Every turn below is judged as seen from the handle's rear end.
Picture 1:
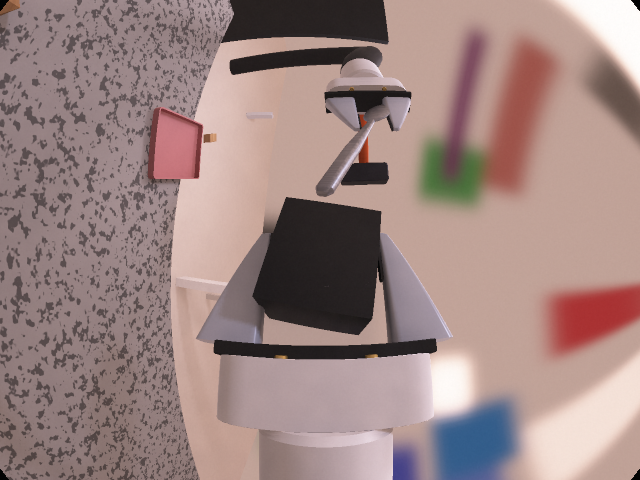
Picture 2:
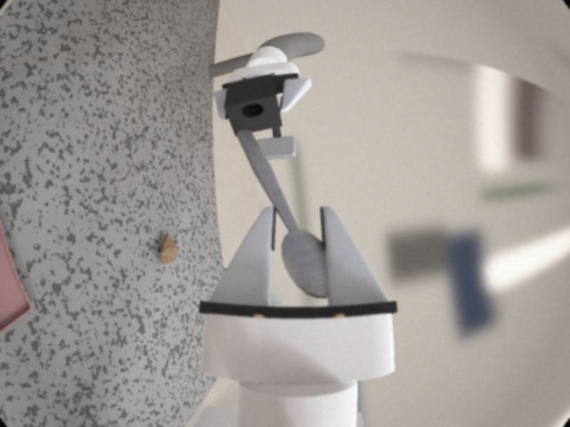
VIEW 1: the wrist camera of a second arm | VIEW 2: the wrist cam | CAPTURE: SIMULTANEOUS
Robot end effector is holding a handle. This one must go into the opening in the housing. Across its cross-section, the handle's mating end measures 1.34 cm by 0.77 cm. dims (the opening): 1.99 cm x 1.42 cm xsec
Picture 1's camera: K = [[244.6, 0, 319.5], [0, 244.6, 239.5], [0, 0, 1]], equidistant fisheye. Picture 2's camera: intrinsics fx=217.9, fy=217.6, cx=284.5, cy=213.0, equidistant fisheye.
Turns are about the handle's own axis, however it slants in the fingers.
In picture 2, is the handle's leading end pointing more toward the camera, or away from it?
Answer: Away

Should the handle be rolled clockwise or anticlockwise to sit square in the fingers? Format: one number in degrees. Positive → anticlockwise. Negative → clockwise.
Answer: 16

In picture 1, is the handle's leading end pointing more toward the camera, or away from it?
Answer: Toward
